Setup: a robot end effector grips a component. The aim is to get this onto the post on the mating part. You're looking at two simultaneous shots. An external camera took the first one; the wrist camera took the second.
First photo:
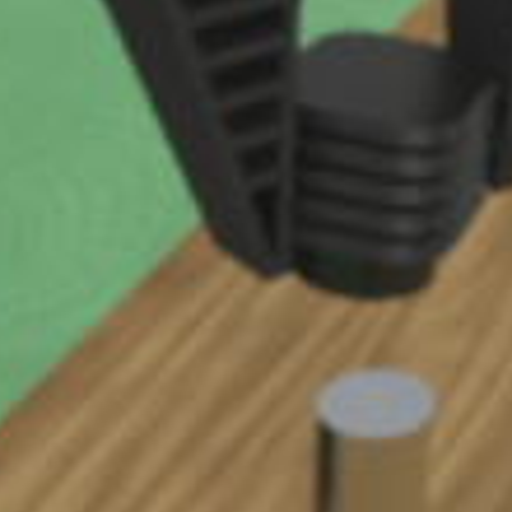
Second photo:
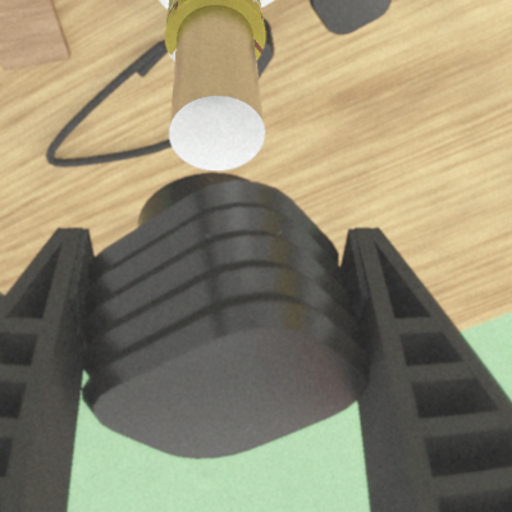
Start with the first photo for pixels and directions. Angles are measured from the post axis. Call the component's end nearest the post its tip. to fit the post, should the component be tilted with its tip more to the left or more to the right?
right
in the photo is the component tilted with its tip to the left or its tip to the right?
left
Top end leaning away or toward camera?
away
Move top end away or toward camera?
toward
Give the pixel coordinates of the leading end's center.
(363, 267)
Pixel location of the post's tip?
(375, 403)
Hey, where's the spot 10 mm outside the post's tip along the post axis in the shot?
(378, 359)
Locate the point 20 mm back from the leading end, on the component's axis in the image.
(376, 170)
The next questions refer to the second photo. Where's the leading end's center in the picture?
(206, 223)
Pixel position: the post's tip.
(217, 134)
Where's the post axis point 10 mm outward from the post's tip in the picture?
(217, 163)
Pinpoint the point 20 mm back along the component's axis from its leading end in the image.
(218, 307)
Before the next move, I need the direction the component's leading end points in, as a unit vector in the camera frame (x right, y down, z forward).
[-0.11, -0.66, 0.74]
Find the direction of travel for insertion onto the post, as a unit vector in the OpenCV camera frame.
[-0.01, -0.68, 0.73]
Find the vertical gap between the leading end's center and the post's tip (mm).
30
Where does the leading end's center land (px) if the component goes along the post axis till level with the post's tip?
(206, 126)
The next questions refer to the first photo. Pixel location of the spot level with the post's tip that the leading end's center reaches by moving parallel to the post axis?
(357, 400)
